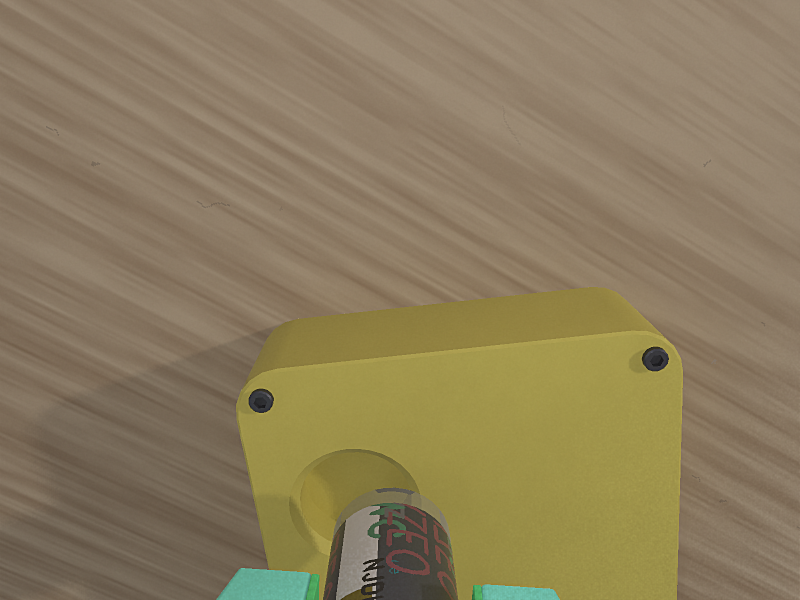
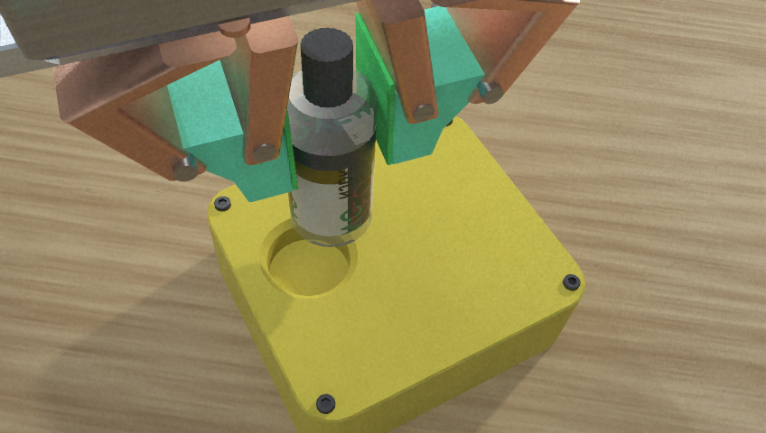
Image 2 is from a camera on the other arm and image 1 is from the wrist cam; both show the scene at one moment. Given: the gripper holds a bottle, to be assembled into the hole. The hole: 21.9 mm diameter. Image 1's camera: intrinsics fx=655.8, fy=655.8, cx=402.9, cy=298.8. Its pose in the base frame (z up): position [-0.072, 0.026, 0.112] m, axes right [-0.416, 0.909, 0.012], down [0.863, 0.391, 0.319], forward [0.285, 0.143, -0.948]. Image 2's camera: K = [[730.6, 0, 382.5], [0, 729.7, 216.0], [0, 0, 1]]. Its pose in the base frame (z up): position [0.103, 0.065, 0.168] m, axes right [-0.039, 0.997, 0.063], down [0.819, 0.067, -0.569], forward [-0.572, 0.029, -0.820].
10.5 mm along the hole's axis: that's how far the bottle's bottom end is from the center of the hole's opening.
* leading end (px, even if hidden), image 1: (391, 532)
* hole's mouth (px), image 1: (355, 506)
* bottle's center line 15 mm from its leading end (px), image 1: (390, 591)
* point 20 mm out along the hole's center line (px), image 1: (348, 581)
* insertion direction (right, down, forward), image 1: [-0.01, -0.32, 0.95]
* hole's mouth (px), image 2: (308, 255)
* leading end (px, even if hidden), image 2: (331, 218)
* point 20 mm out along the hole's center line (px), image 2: (307, 211)
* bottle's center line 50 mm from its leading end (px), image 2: (327, 67)
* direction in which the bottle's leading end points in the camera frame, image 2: [-0.04, 0.61, 0.79]
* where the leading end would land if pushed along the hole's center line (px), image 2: (331, 240)
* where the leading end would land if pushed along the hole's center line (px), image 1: (392, 496)
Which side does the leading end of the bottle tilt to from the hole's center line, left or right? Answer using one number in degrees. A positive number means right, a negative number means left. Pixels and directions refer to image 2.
1.2
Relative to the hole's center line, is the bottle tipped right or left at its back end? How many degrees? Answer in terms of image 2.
left, 1.2°
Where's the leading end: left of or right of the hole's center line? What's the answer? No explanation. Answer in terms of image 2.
right
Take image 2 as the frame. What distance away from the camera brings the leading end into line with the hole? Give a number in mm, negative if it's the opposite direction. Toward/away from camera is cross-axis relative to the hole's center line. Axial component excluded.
-4.4
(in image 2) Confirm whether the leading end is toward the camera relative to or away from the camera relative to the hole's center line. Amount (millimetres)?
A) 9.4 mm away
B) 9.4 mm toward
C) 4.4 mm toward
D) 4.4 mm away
D
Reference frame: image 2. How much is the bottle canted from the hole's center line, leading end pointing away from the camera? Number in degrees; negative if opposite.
-2.6
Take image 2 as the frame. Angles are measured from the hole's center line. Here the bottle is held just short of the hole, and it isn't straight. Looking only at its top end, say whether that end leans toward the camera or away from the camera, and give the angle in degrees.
Away from the camera, 2.6°
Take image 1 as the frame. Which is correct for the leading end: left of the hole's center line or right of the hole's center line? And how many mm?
right, 6.9 mm
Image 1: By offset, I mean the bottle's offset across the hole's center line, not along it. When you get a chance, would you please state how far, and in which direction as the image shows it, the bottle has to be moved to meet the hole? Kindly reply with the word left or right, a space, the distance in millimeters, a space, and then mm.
left 6.9 mm
